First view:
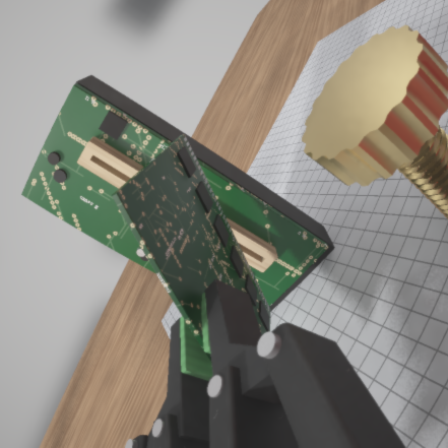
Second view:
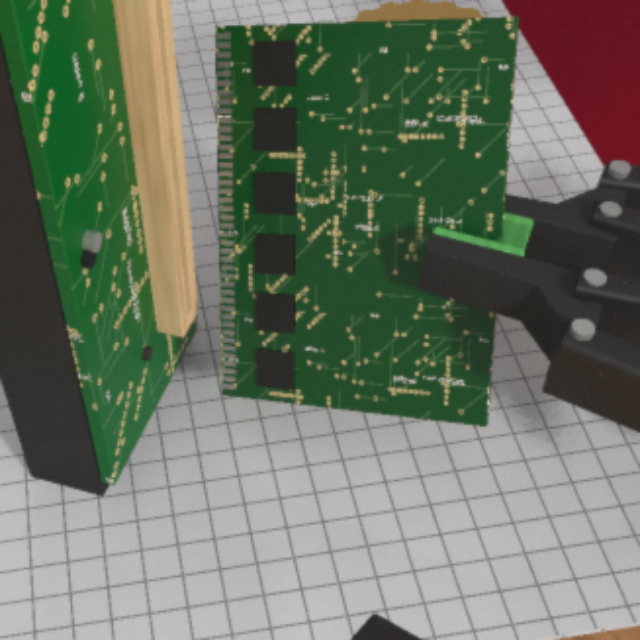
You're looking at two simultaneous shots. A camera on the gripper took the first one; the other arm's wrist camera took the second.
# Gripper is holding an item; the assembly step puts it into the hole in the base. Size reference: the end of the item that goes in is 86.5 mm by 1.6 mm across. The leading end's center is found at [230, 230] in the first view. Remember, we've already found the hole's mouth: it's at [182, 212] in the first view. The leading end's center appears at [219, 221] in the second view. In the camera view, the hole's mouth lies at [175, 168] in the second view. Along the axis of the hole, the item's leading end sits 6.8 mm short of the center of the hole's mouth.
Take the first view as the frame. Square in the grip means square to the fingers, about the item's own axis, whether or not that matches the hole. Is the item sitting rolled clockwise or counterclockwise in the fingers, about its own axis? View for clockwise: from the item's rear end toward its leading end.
clockwise
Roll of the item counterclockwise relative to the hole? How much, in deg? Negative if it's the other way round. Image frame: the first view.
-29
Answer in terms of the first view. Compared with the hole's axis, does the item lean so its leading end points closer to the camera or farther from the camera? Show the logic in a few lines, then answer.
Leading end at [230, 230]
50 mm back along its center line: [212, 304]
If it were straight, that would be at [238, 318]
The difference has a component of 11.4 px closer to the camera
At about 2.45 px/mm, that's 11.4 / 2.45 = 4.7 mm
Its rear end leans asin(4.7 / 50) = 5° that way, so its leading end points farther from the camera
=> farther
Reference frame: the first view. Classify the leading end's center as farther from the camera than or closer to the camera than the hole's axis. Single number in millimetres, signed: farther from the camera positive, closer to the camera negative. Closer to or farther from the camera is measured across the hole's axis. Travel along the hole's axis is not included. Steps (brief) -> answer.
The first view: leading end at [230, 230], hole at [182, 212]
The second view: leading end at [219, 221], hole at [175, 168]
Let g be the gap along the axis, d the offset away from the first view's camera, and s the offset to the right in the first view
s ≈ 19.9 mm
In the first view it looks 4.9 mm out along the axis: 0.48 g + 0.87 d - 0.12 s = 4.9
In the second view it looks 12.6 mm out along the axis: 0.94 g - 0.1 d + 0.33 s = 12.6
Solving: g = 6.9 mm, d = 4.6 mm
=> +4.6
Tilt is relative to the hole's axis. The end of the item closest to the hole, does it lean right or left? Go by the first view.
It leans right.
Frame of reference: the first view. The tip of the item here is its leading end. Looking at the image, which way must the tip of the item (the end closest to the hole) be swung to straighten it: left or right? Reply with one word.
left
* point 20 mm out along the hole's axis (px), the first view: [178, 238]
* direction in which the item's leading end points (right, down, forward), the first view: [0.18, -0.33, 0.93]
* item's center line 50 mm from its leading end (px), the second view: [424, 231]
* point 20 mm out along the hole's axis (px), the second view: [259, 184]
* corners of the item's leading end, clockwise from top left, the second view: [214, 36], [217, 36], [224, 385], [221, 387]
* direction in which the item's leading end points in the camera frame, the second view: [-0.91, -0.14, 0.40]
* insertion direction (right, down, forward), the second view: [-0.93, -0.25, 0.26]
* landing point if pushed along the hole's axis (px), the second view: [193, 216]
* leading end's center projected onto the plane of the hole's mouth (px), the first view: [229, 222]
